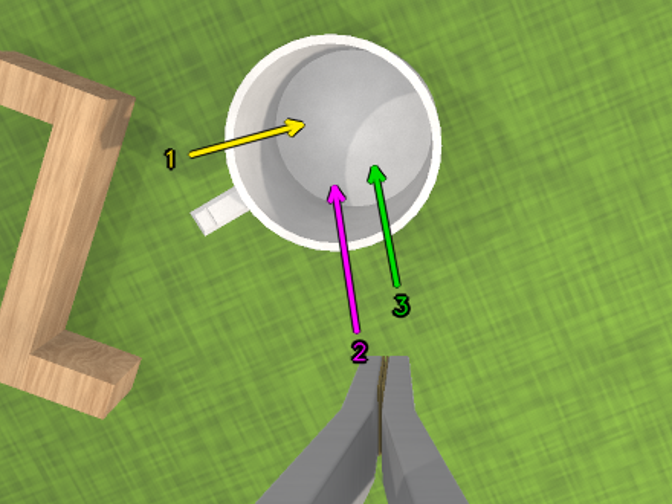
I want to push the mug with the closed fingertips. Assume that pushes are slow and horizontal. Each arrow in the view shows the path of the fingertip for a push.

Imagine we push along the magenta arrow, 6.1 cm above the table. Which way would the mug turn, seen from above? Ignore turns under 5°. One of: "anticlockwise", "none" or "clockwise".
none
